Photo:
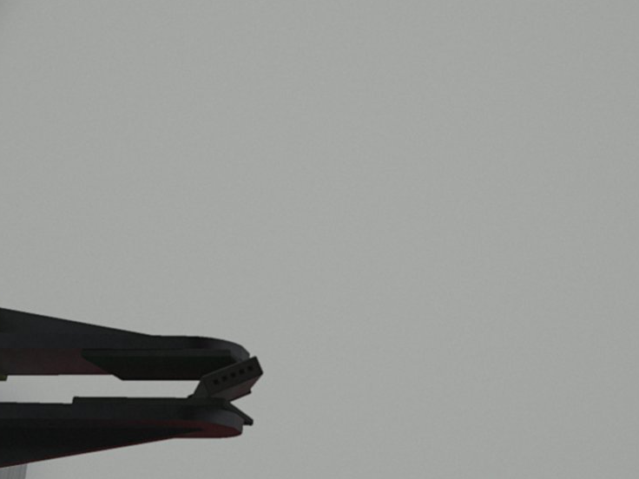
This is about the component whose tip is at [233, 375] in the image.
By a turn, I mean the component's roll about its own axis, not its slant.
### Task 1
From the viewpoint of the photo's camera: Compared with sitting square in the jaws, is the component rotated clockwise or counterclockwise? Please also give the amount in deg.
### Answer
28 degrees counterclockwise
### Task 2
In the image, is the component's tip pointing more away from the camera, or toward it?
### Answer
toward
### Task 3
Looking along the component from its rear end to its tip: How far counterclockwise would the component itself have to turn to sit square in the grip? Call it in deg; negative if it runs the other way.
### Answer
28
